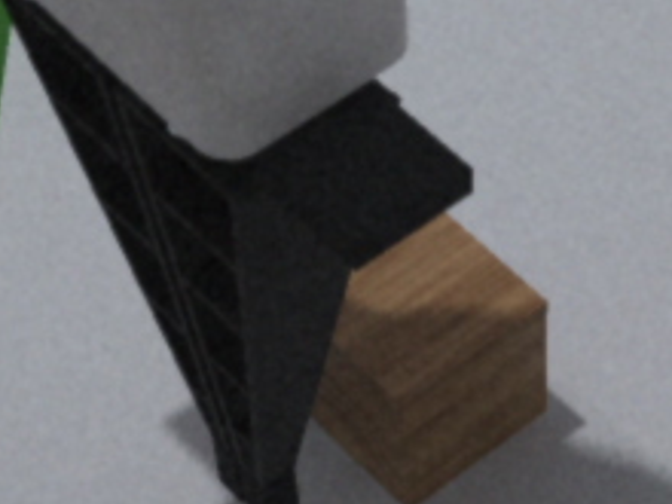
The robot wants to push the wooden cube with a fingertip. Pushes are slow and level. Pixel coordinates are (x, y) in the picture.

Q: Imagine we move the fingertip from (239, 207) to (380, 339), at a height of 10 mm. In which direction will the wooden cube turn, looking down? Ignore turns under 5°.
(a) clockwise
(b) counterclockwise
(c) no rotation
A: c
